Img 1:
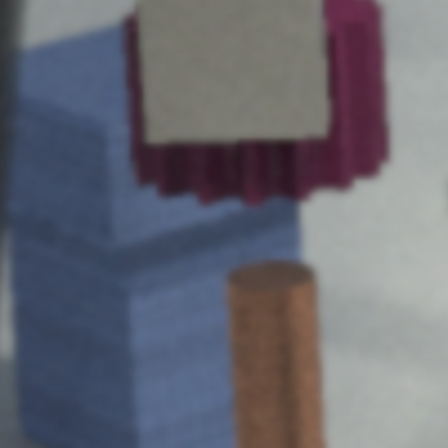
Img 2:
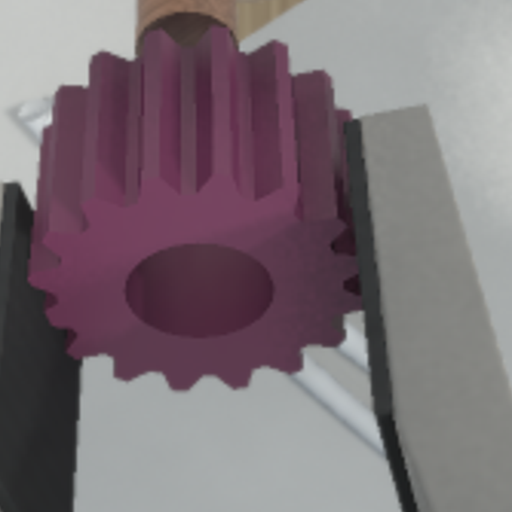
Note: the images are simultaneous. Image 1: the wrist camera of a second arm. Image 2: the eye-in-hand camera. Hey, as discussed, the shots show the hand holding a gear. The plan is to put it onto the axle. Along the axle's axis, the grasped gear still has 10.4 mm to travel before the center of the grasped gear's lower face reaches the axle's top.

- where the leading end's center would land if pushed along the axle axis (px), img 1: (267, 278)
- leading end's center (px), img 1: (261, 165)
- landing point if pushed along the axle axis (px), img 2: (196, 52)
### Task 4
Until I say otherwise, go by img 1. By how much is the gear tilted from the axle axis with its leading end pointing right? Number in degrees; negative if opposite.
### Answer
0.0
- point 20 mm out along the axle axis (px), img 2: (189, 243)
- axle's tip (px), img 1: (271, 275)
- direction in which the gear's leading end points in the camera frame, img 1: [0.05, 0.99, 0.16]
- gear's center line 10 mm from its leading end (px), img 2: (198, 248)
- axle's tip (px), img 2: (186, 51)
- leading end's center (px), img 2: (197, 145)
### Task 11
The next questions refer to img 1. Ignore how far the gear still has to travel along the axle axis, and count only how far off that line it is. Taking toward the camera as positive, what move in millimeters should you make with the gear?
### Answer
-0.7 mm
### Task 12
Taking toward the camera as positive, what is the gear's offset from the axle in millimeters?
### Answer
0.7 mm
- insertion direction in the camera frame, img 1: [0.05, 0.99, 0.16]
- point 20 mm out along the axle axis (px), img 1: (258, 57)
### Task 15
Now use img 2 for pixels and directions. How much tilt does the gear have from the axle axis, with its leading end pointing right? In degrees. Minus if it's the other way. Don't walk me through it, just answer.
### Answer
0.4
